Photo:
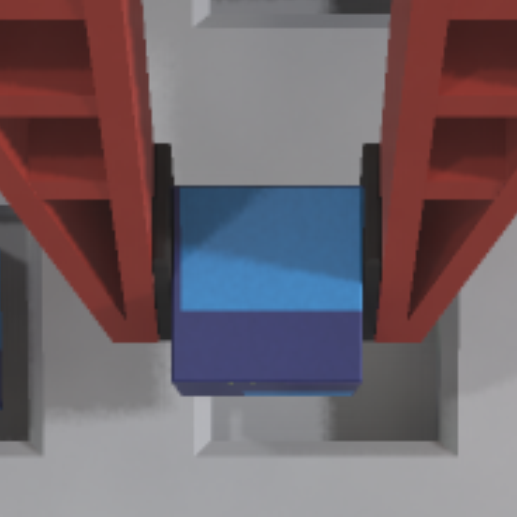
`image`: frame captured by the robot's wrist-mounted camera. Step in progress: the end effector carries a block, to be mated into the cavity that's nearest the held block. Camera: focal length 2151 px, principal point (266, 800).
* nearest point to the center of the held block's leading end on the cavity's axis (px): (329, 312)
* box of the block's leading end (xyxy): [180, 220, 353, 396]
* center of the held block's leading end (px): (266, 308)
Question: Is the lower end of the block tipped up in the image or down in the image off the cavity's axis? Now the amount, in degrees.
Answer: 0°
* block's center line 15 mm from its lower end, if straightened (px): (266, 293)
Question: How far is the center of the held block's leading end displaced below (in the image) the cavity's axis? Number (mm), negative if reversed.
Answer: -0.4
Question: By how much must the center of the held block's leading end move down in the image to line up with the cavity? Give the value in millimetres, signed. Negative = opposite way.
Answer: +0.4
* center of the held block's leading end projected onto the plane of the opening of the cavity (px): (267, 319)
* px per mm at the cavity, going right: 9.2
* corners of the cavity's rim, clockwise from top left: (209, 203), (443, 203), (441, 440), (210, 440)
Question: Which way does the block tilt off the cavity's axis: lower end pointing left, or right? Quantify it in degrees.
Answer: 0°
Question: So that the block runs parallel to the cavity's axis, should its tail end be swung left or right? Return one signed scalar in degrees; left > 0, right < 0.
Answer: 0
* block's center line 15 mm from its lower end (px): (266, 293)
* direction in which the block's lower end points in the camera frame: [0.00, -0.13, 0.99]
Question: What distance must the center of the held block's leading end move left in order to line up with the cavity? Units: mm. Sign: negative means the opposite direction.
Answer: -6.4
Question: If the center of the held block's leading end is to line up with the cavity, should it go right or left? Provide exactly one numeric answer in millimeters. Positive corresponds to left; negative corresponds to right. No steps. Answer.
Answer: -6.4
